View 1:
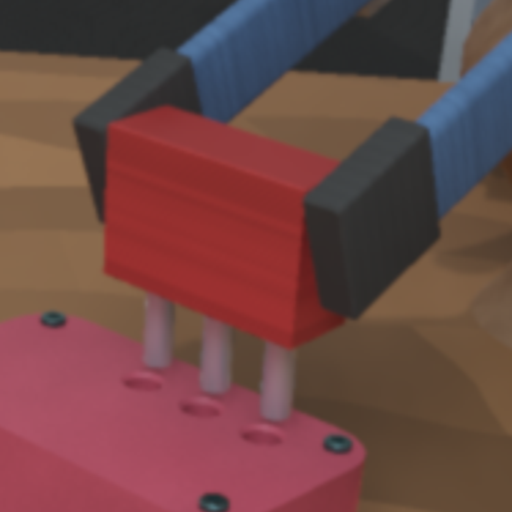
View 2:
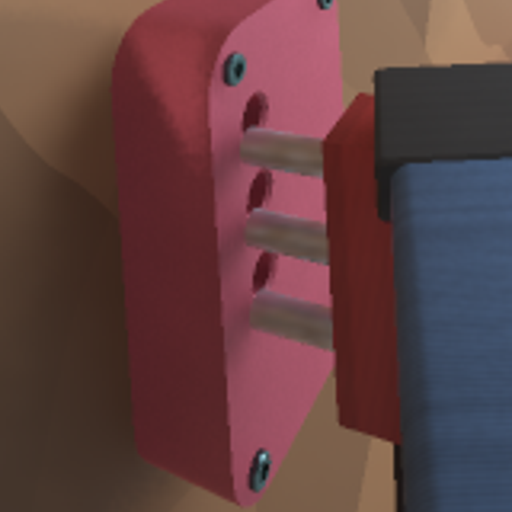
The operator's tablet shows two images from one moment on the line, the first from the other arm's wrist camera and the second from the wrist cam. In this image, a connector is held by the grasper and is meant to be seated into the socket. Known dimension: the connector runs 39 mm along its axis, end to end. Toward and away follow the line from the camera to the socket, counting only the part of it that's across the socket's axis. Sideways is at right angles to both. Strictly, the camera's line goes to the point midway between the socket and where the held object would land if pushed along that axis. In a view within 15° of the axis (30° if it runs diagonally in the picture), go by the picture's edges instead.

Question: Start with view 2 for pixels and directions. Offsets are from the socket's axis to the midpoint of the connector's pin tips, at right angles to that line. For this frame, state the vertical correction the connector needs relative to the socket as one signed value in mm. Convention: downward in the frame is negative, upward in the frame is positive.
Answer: +4.1 mm
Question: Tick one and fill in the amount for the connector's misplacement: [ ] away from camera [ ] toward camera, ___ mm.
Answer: Toward camera, 2.8 mm
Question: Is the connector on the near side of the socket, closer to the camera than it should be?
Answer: Yes
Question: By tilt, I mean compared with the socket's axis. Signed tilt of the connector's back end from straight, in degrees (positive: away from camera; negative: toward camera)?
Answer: +3°
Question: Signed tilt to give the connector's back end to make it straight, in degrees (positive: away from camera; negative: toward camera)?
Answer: -3°
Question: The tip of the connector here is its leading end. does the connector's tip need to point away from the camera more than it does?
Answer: yes
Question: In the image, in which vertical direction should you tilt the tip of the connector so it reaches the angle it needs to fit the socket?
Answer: Up
